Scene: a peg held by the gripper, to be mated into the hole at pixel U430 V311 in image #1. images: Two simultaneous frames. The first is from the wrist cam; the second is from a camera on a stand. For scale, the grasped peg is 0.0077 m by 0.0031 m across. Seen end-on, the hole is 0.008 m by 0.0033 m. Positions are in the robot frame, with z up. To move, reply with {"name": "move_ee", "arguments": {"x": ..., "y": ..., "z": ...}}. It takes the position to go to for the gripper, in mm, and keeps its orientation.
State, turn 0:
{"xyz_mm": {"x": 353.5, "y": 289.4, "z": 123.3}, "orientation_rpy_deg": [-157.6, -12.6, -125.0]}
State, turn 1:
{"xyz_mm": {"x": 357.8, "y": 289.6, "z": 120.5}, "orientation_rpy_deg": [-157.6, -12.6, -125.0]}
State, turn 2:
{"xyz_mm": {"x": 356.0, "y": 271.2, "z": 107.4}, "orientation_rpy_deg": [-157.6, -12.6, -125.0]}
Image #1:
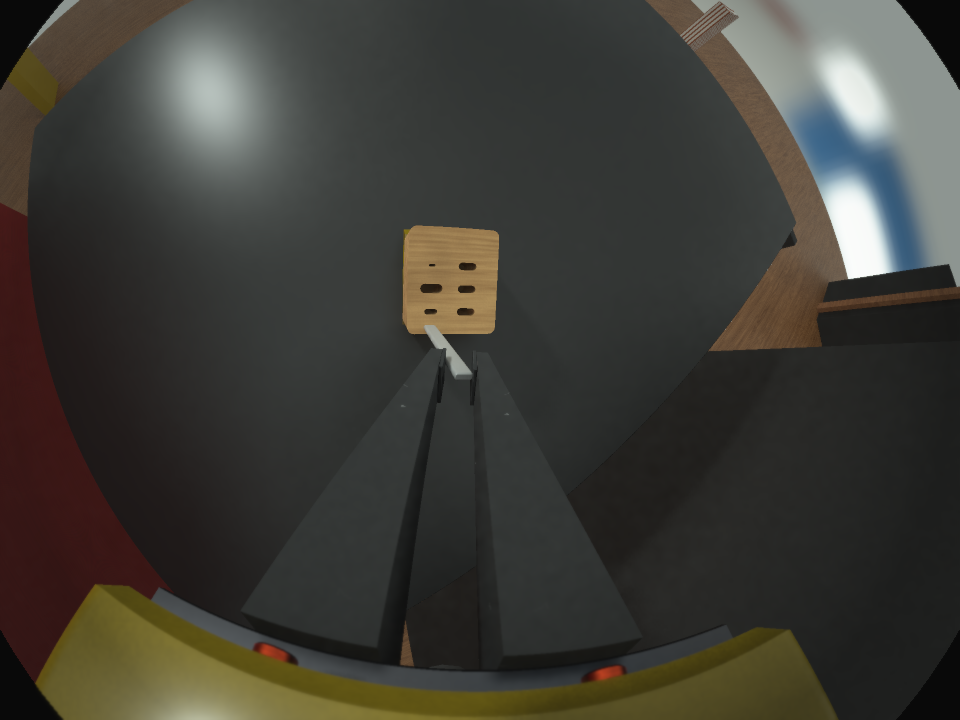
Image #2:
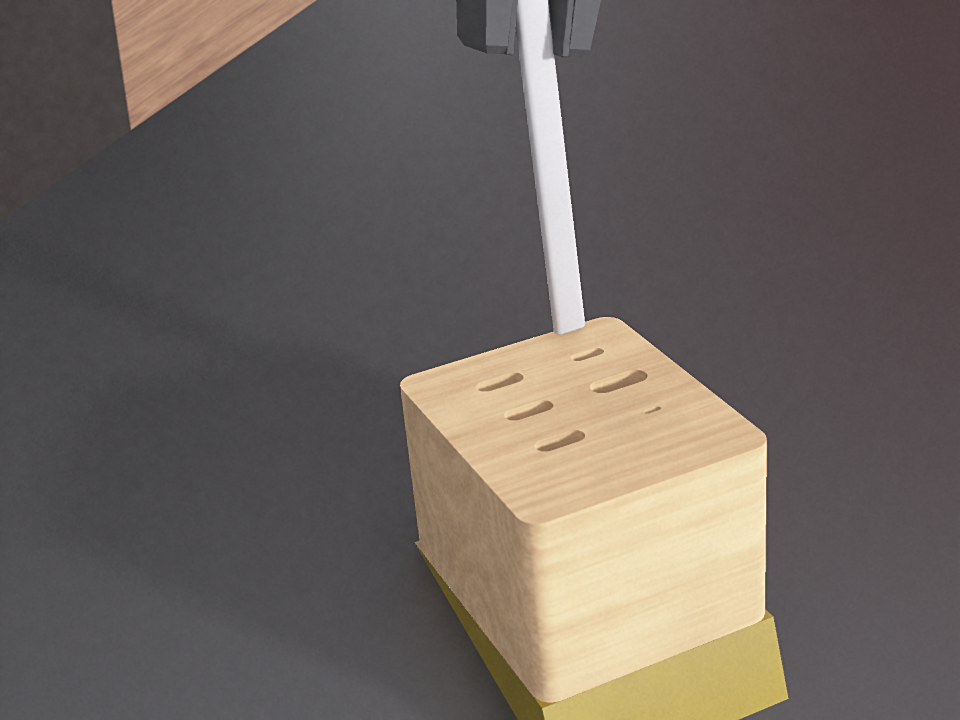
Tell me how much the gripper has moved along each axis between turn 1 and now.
{"x": -1.8, "y": -18.4, "z": -13.1}
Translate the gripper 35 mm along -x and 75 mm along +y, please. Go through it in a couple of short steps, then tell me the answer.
Now at {"x": 356.0, "y": 271.2, "z": 107.4}
Move by {"x": -35.0, "y": 75.0, "z": 0.0}
x: 356.0 - 35.0 = 321.0
y: 271.2 + 75.0 = 346.2
z: 107.4 + 0.0 = 107.4
Final answer: {"name": "move_ee", "arguments": {"x": 321.0, "y": 346.2, "z": 107.4}}
